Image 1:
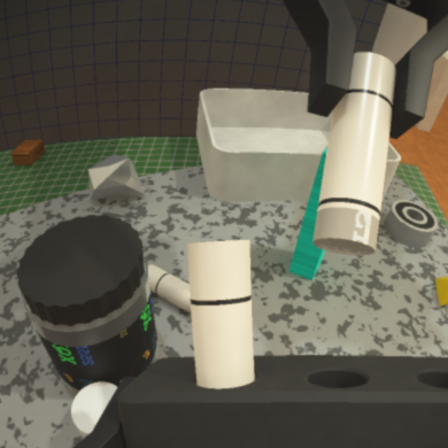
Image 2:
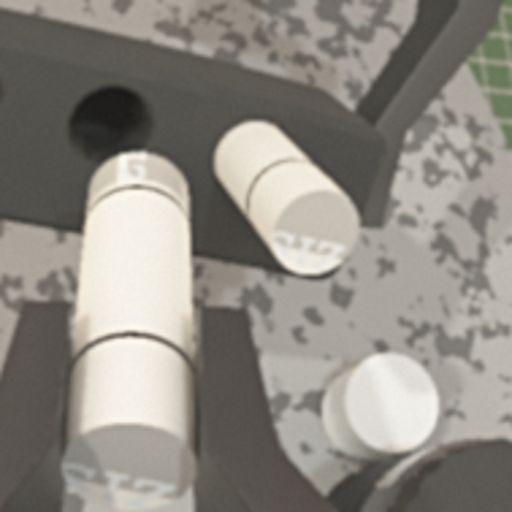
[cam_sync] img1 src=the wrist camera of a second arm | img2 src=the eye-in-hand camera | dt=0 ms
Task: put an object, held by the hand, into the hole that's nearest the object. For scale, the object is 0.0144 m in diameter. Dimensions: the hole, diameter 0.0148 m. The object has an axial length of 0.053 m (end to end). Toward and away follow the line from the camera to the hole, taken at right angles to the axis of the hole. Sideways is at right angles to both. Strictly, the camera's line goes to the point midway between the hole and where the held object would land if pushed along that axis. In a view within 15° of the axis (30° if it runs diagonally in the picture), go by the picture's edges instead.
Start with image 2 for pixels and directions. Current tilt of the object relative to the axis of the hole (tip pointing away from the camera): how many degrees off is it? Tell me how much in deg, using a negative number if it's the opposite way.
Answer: -5
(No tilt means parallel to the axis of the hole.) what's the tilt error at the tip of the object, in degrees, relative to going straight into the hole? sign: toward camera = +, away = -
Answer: +5°
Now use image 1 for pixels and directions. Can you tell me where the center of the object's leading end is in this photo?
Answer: (344, 247)
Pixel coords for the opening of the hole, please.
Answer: (337, 376)
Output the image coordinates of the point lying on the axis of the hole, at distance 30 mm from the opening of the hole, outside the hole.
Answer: (339, 252)
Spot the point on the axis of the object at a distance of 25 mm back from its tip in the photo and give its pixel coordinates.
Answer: (357, 152)
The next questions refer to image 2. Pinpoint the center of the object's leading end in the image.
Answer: (138, 195)
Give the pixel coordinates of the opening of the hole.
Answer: (112, 128)
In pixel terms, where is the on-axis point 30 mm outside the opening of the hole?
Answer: (145, 188)
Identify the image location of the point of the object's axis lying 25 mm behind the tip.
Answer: (134, 302)
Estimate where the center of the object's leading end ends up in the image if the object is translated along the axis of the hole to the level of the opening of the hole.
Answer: (104, 130)
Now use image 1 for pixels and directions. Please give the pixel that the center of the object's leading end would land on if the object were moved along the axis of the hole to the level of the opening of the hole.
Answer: (341, 375)
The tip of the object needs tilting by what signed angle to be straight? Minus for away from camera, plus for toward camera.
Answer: -15°
